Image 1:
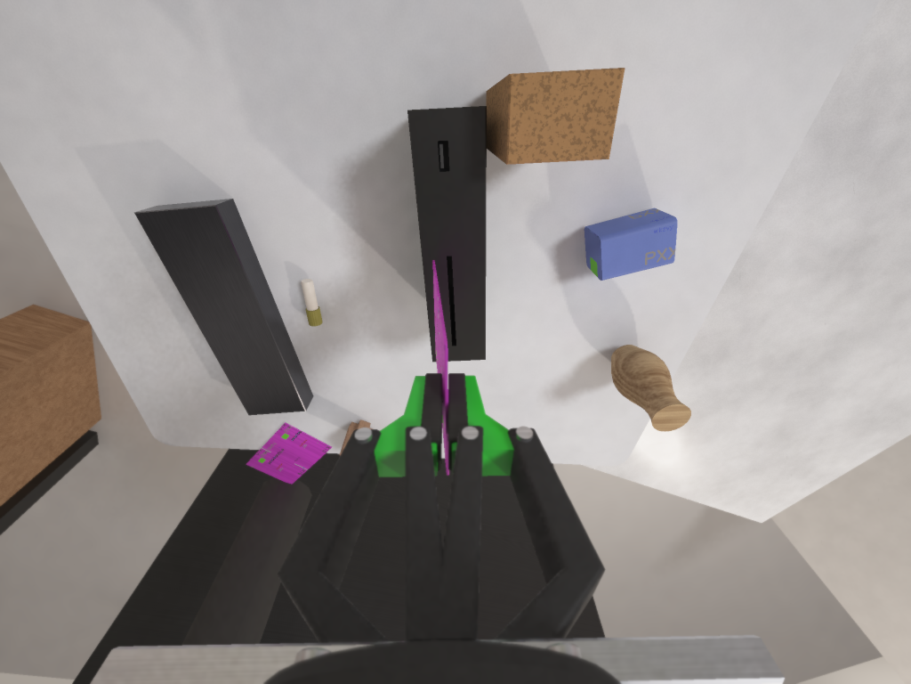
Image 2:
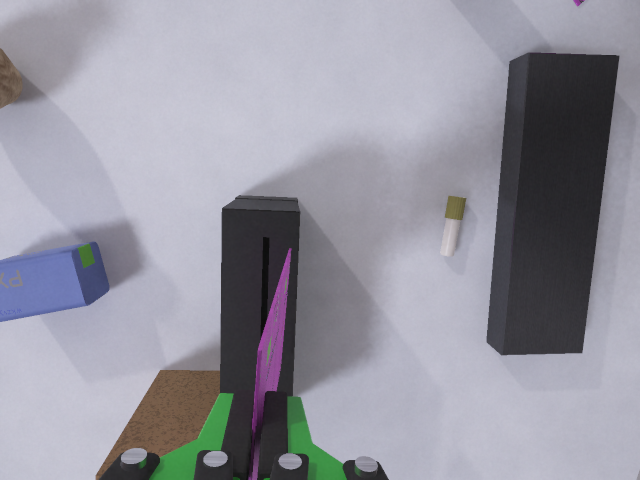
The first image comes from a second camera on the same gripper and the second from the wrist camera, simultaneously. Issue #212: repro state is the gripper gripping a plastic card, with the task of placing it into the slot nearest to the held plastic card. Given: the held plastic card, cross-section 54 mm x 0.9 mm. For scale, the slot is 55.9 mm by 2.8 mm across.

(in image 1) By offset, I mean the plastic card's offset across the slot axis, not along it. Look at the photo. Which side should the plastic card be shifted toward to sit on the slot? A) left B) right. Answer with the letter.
B
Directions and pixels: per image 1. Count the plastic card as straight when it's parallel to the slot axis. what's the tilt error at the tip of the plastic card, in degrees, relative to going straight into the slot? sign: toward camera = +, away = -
-4.0°
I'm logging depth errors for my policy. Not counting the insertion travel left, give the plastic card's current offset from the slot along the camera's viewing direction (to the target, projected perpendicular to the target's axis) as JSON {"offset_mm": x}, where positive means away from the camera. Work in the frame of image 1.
{"offset_mm": -1}
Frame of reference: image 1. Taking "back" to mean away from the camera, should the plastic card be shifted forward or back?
back
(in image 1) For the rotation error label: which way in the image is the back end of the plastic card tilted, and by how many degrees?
Right, 4.4°
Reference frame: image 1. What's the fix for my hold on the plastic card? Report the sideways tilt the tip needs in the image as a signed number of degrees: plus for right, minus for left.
4.4°
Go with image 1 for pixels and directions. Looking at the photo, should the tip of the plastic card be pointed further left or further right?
It should be pointed further right.
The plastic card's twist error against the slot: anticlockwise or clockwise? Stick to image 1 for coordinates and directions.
The twist error is clockwise.
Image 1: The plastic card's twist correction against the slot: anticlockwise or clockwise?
The twist correction is anticlockwise.
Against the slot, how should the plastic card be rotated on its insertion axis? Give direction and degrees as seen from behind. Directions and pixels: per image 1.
Anticlockwise 2.8°
